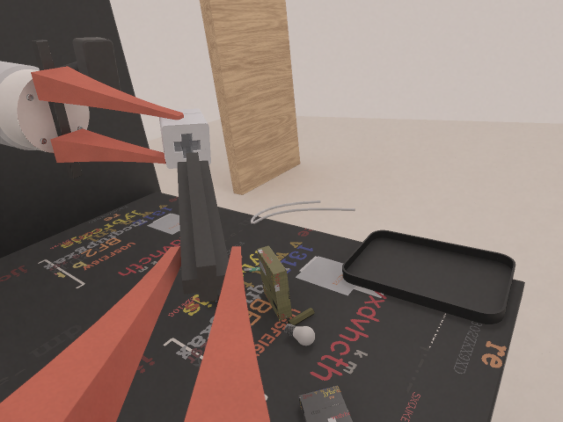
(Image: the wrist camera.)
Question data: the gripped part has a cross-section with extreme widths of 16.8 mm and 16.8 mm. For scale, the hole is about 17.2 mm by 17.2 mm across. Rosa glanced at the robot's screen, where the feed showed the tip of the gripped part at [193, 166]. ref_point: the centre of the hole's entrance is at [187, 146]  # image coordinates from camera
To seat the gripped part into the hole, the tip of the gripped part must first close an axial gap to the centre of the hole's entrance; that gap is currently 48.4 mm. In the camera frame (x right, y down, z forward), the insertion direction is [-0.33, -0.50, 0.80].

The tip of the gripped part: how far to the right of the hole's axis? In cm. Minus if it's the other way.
-0.09
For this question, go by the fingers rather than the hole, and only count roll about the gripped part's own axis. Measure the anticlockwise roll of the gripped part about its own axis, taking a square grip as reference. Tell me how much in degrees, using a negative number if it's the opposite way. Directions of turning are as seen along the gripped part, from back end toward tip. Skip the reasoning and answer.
-2.4
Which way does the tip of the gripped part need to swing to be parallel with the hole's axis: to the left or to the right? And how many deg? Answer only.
5.2° left
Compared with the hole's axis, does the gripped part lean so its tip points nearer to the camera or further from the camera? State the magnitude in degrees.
0.9° nearer
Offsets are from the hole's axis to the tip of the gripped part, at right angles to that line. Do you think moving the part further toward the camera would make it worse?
Yes
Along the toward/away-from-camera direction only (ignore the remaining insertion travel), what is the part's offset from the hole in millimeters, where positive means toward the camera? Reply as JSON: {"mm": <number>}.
{"mm": 6.7}
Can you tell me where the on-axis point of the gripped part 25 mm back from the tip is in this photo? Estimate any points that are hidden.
[195, 188]
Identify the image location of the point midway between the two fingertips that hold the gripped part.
[207, 253]
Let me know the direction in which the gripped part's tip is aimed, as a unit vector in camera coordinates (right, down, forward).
[-0.25, -0.54, 0.81]
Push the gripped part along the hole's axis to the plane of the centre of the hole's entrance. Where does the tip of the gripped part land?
[183, 137]
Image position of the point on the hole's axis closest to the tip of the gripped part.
[198, 176]
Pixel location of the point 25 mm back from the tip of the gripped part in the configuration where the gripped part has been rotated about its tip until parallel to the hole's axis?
[199, 186]
